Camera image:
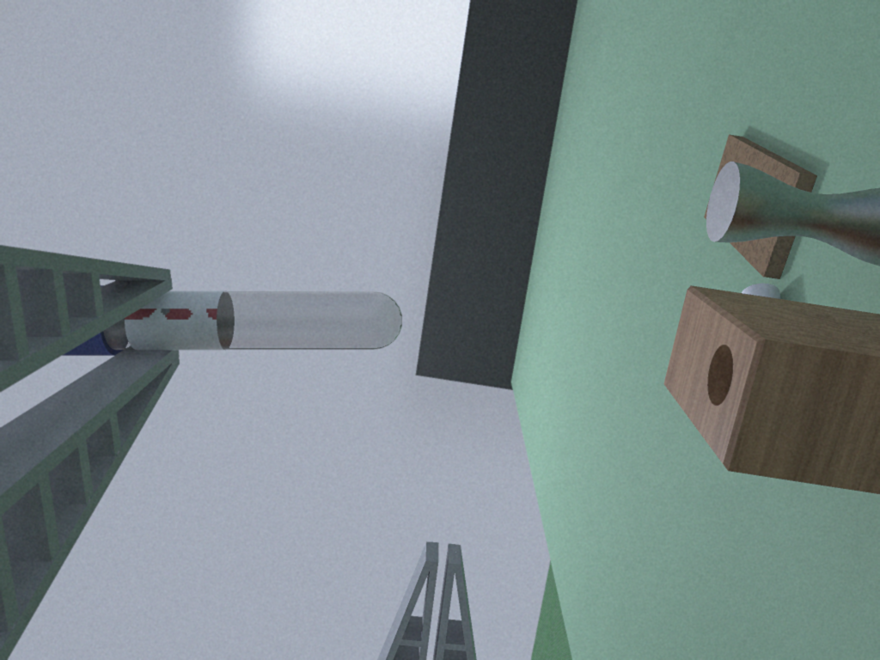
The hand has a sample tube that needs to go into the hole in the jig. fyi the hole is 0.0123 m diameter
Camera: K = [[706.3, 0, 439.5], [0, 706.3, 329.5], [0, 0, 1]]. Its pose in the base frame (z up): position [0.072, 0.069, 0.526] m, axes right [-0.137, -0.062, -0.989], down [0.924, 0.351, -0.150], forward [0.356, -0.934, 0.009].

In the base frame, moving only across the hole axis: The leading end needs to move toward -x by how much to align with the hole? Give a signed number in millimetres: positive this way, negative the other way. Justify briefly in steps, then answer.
Move toward the bottom of the picture ≈ 1.2 mm, along [0.93, 0.36, 0.00]
Move further from the camera ≈ 7.4 mm, along [0.36, -0.93, 0.00]
x: 1.2 × 0.93 + 7.4 × 0.36 = 3.8 mm
Final answer: -3.8
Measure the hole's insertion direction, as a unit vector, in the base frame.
[0.00, 0.00, -1.00]
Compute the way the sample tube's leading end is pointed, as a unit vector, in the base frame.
[-0.14, -0.06, -0.99]
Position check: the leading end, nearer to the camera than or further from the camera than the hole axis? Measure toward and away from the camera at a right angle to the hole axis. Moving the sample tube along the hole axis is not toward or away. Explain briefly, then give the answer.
Leading end at (402, 320), hole at (719, 375)
Gap along the axis ≈ 63.5 mm
Pushed straight in, it lands at (736, 371)
Its miss has a component of 15.4 px nearer to the camera
Scale that way ≈ 2.09 px/mm
Offset = 15.4 / 2.09 = 7.4 mm
Final answer: nearer
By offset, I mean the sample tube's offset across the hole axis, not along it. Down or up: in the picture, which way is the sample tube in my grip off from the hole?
up
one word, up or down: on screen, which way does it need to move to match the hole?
down
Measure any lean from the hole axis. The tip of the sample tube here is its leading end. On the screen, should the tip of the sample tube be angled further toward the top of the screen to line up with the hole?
No
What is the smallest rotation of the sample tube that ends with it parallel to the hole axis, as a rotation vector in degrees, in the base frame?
[4, -8, 0]
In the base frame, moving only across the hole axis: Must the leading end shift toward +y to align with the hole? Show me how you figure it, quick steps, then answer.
Move toward the bottom of the picture ≈ 1.2 mm, along [0.93, 0.36, 0.00]
Move further from the camera ≈ 7.4 mm, along [0.36, -0.93, 0.00]
y: 1.2 × 0.36 + 7.4 × -0.93 = -6.4 mm
Final answer: no
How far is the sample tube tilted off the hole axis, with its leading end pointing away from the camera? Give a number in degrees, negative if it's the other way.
+1
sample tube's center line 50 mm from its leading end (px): (137, 320)
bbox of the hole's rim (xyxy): [707, 344, 733, 405]
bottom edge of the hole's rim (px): (715, 405)
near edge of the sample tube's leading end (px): (401, 320)
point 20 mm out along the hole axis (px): (619, 359)
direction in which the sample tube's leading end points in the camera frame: [1.00, 0.00, 0.00]
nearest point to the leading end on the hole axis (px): (403, 326)
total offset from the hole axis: 7.5 mm
